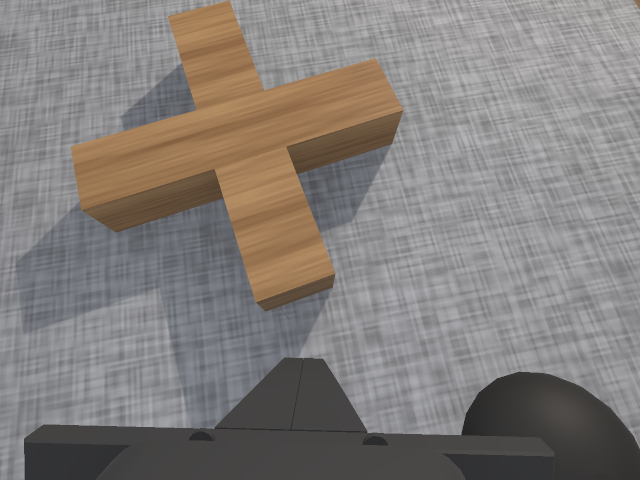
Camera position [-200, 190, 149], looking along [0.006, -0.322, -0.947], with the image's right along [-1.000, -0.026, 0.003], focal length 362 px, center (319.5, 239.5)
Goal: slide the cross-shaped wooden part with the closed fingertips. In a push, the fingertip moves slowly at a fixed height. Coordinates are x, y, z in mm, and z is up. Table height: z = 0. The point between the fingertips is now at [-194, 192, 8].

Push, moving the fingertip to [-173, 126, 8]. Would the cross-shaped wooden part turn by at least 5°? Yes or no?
No
